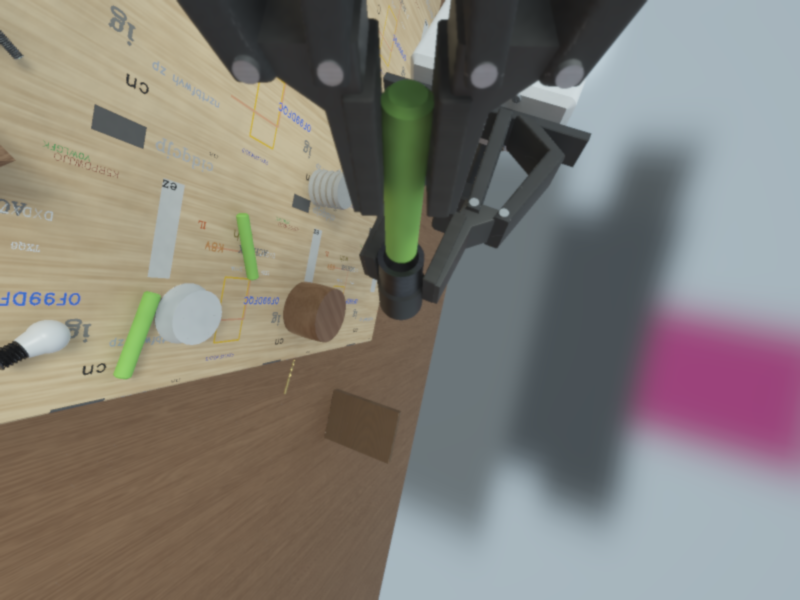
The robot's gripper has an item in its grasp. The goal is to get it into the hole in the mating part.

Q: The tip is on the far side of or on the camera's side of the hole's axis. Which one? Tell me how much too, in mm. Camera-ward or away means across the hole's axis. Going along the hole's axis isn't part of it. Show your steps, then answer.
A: Tip at [401, 251], hole at [401, 256]
Gap along the axis ≈ 7.5 mm
Pushed straight in, it lands at [401, 260]
Its miss has a component of 3.6 px towards the camera
Scale that way ≈ 1.92 px/mm
Offset = 3.6 / 1.92 = 1.9 mm
Answer: 1.9 mm to the camera's side
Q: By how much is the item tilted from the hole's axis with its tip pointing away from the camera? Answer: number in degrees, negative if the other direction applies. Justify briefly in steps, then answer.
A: If it were straight, the item would be seen about 33° from end-on
It's seen about 29° from end-on
Its back end leans 33 - 29 = 4° towards the camera, so its tip points away from the camera
Answer: 4
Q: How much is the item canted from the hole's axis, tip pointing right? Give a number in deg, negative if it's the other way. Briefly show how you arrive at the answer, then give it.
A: Tip at [401, 251]
50 mm back along its center line: [404, 168]
If it were straight, that would be at [401, 160]
The difference has a component of 3.1 px right
At about 3.33 px/mm, that's 3.1 / 3.33 = 0.9 mm
Its back end leans asin(0.9 / 50) = 1° that way, so its tip points left
Answer: -1
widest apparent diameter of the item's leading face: 22 px
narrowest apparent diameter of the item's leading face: 19 px
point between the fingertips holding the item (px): [405, 182]
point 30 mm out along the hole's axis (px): [401, 213]
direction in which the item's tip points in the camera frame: [-0.02, 0.37, 0.93]
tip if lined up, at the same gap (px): [401, 247]
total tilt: 4°
